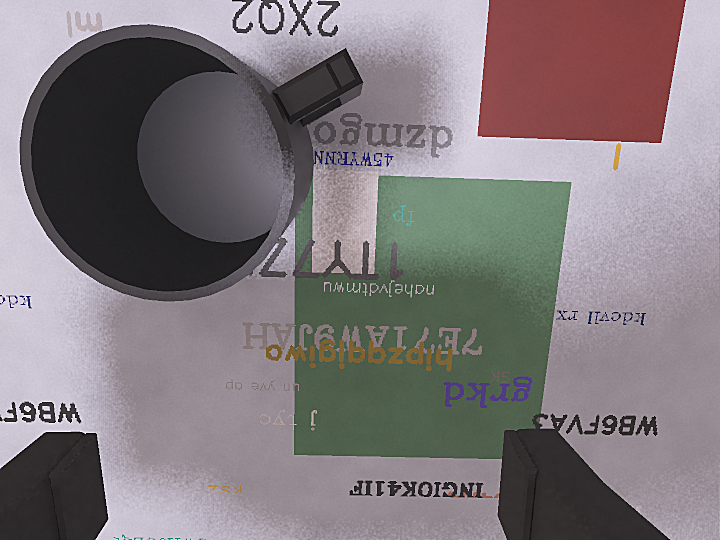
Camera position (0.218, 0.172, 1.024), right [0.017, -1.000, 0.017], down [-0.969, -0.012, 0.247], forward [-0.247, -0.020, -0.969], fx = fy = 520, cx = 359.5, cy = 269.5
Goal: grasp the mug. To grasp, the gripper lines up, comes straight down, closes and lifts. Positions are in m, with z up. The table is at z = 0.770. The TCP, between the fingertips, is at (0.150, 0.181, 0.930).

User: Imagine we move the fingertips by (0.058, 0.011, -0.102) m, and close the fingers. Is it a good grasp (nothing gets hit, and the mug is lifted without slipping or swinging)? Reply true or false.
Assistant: true
